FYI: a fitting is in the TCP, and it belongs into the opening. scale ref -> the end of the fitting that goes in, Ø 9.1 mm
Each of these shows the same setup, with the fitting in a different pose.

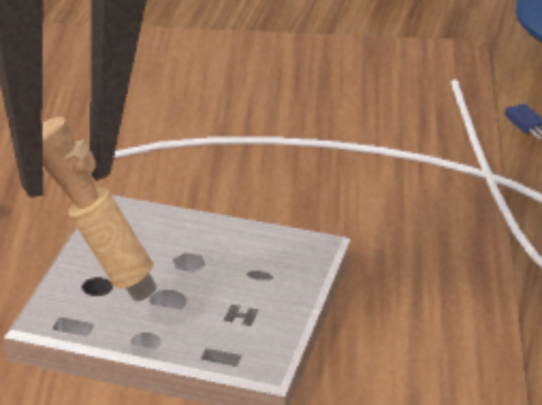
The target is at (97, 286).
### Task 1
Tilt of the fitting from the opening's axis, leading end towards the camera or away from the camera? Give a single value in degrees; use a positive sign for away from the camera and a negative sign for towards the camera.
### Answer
-9
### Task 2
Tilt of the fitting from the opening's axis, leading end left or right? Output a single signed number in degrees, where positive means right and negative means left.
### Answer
28
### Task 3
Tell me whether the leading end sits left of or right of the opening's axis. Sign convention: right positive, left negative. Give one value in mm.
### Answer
15
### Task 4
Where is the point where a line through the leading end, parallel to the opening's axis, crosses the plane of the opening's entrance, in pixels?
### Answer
(145, 325)

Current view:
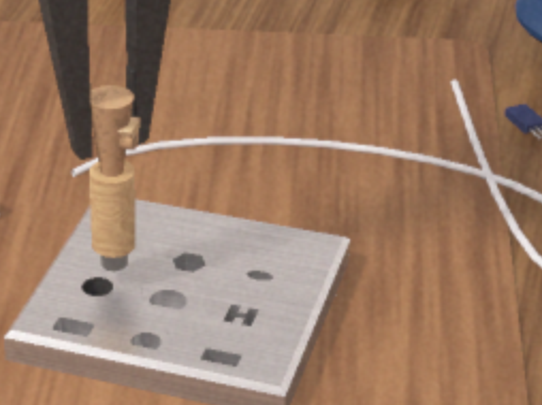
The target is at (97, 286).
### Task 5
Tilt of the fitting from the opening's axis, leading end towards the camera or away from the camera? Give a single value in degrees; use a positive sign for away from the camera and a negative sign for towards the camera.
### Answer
0
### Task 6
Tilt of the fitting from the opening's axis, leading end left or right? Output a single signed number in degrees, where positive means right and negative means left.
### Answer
0
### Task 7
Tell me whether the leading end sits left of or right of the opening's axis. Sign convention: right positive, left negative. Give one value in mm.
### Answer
6
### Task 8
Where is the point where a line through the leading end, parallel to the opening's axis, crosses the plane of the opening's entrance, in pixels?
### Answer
(114, 281)

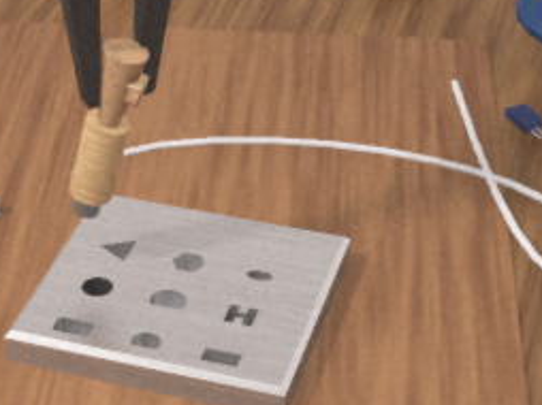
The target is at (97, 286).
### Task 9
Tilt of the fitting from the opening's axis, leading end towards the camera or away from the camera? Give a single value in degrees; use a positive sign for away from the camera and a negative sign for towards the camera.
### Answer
4
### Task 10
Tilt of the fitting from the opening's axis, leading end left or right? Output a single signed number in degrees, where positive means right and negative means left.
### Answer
-13
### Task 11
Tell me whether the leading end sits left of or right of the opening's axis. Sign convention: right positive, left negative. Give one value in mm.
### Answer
-3
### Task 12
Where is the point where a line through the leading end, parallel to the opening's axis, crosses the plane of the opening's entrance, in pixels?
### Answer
(87, 263)

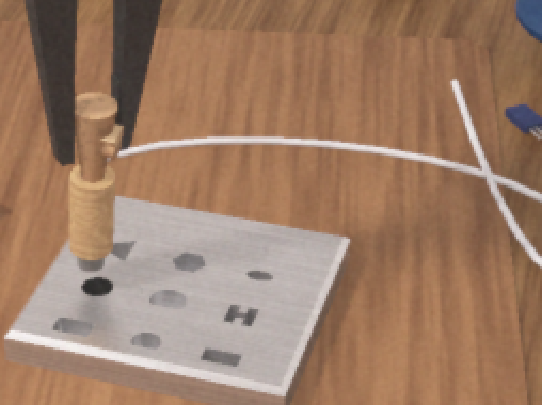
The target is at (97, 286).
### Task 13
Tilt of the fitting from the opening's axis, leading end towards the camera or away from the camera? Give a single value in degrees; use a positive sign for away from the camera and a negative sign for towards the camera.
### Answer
5
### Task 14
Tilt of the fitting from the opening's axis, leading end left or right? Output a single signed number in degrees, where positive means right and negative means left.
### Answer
-2
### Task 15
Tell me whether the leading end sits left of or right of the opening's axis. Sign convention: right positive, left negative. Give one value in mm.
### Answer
-2
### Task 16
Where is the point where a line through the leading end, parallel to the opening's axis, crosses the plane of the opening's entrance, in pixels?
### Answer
(91, 283)

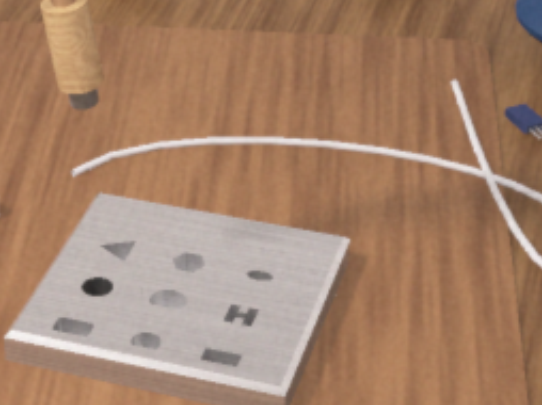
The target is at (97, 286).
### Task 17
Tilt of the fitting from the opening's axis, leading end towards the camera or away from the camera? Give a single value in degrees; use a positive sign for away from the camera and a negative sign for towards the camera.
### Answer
0
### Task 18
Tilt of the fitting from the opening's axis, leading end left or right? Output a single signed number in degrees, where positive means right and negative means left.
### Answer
9
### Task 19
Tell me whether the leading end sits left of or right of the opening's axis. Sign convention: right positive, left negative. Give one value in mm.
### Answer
-2
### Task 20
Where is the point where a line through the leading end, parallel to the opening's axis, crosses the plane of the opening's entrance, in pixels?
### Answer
(90, 281)

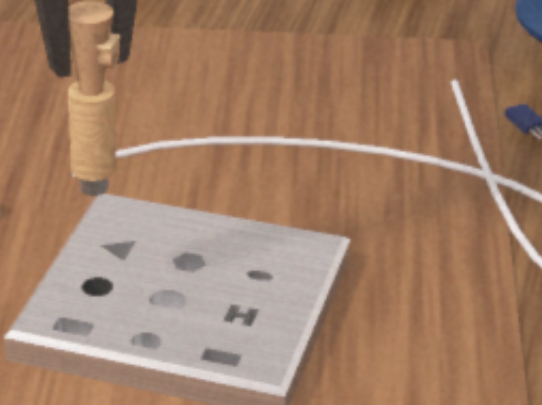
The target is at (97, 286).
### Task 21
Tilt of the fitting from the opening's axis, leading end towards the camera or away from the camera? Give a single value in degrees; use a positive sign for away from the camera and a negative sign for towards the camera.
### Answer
0
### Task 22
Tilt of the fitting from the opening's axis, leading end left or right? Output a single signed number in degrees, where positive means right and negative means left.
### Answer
0
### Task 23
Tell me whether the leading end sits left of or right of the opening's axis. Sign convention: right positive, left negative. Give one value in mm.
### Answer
0
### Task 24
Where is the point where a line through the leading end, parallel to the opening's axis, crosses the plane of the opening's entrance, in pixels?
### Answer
(97, 286)

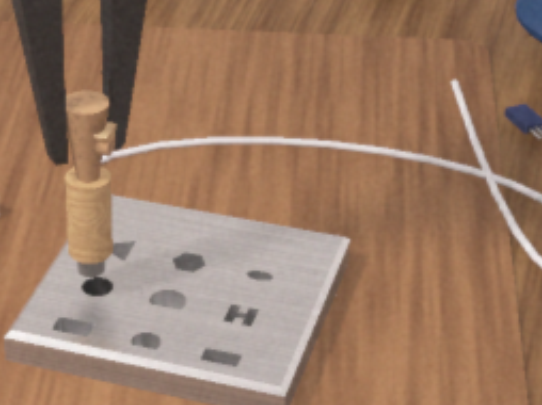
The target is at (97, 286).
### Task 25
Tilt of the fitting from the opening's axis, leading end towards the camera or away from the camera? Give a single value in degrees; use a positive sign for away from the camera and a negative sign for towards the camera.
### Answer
0
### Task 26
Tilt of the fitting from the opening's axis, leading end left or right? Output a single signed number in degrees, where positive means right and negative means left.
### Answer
0
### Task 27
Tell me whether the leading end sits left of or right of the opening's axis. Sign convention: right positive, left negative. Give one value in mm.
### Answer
-2
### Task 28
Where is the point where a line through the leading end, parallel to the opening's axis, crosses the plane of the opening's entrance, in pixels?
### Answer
(91, 289)

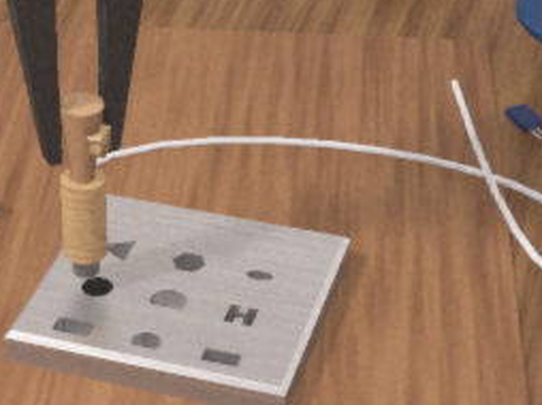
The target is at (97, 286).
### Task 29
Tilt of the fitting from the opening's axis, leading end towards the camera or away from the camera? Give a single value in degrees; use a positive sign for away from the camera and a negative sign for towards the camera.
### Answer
0
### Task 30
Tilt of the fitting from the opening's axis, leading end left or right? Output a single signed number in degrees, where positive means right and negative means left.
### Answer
0
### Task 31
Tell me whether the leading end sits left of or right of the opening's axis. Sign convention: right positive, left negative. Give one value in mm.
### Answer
-3
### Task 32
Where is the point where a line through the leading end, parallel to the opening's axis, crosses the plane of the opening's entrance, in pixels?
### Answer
(86, 284)
